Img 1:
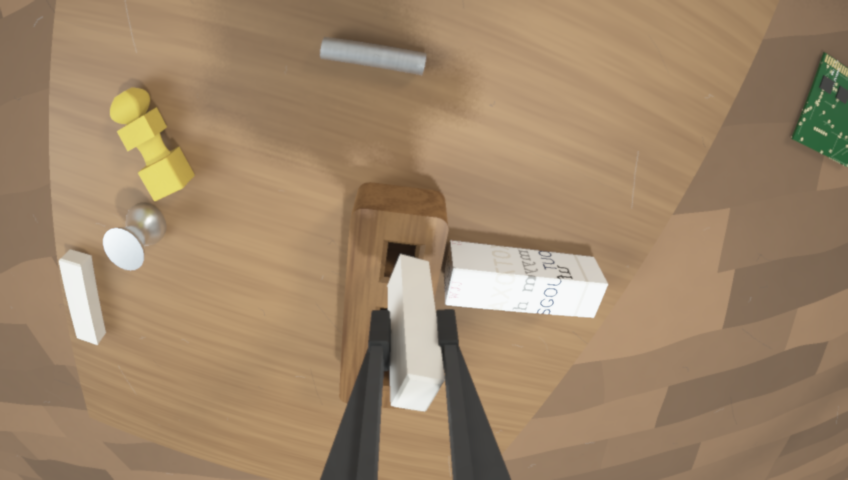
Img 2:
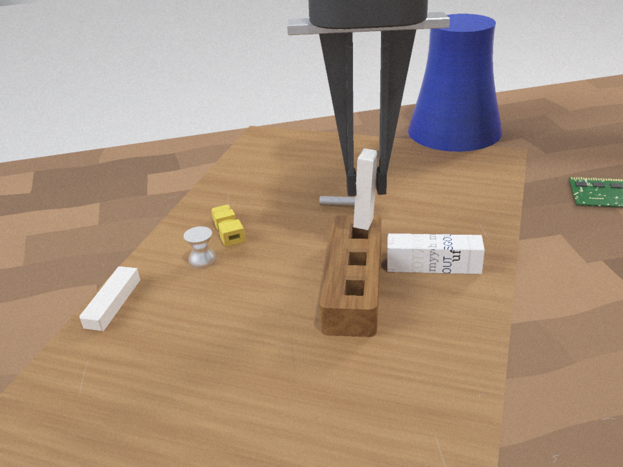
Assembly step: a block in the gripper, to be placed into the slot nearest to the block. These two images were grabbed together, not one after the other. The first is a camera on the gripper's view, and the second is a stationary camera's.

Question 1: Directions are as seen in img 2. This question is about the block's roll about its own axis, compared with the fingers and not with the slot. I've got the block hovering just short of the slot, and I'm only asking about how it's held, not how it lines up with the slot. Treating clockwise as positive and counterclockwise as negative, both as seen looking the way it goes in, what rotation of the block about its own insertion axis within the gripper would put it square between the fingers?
-20.1°

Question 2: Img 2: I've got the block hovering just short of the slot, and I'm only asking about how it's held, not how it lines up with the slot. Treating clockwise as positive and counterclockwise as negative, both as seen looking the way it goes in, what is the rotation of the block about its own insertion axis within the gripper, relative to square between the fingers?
20.1°

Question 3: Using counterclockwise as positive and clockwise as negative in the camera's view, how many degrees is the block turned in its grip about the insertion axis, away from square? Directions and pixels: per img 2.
-20.1°

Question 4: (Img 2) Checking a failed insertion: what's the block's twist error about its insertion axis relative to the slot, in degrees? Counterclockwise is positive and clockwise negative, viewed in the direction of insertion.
-11.8°

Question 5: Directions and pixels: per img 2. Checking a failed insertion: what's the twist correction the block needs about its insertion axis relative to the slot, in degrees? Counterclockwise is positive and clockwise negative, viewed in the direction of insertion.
11.8°

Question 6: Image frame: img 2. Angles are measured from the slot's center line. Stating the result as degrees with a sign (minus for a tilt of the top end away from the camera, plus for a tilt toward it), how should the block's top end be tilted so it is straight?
-2.1°

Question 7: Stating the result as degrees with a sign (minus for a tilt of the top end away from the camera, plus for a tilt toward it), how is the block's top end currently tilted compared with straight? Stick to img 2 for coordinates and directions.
+2.1°

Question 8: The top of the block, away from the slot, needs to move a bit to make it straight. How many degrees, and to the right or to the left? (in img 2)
3.9° to the left

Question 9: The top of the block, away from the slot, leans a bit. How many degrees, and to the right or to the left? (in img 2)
3.9° to the right

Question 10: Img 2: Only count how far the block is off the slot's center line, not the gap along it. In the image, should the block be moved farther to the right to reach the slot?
No

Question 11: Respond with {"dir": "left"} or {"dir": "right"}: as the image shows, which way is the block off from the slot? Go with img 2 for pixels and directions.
{"dir": "right"}

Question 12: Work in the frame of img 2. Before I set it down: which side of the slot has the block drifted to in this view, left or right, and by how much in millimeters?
Right, 2 millimeters
